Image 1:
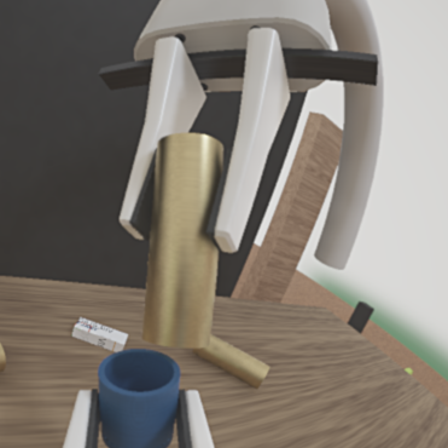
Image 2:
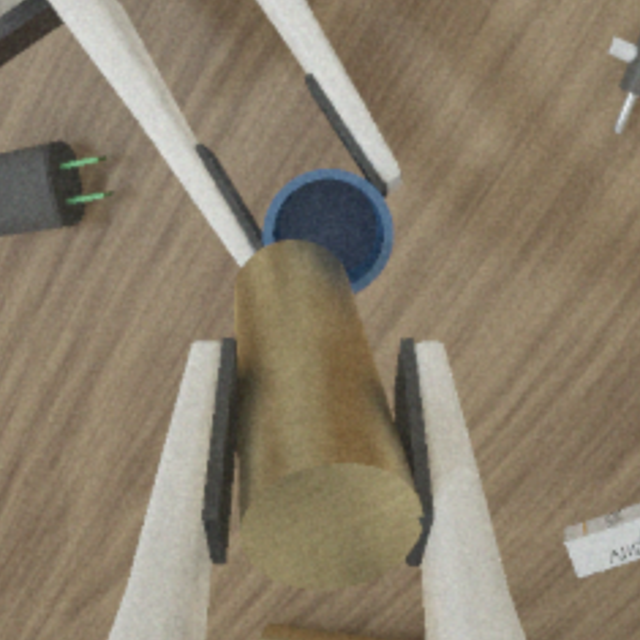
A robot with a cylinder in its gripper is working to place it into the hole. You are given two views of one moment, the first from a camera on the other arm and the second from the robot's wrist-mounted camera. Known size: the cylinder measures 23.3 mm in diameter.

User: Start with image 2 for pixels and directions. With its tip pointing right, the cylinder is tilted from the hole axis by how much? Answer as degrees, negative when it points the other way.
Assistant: -6.9

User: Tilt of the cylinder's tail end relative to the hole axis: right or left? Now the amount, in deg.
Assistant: 6.9° right
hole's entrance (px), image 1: (139, 370)

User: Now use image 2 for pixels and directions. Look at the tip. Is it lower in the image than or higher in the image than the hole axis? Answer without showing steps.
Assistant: lower

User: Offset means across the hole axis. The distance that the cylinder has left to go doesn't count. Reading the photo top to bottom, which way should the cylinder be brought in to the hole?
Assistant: Toward the top
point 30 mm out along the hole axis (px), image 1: (141, 286)
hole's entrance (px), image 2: (328, 234)
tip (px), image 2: (291, 292)

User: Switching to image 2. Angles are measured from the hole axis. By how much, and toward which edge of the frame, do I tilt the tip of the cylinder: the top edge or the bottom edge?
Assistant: 18.7° toward the bottom edge

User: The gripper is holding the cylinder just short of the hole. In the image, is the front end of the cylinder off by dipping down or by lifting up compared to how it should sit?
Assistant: up
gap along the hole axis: 8.3 mm
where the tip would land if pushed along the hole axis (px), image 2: (293, 286)

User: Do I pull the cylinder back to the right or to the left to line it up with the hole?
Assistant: right

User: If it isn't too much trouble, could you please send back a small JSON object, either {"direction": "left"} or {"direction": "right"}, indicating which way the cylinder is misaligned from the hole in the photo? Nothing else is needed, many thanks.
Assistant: {"direction": "left"}
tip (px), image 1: (175, 340)
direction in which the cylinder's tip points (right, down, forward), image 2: [-0.07, -0.28, 0.96]
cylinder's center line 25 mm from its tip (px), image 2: (302, 357)
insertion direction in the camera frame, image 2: [0.06, 0.04, 1.00]
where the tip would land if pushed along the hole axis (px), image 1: (173, 361)

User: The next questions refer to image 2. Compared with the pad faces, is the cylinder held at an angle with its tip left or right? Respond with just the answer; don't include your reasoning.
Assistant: left
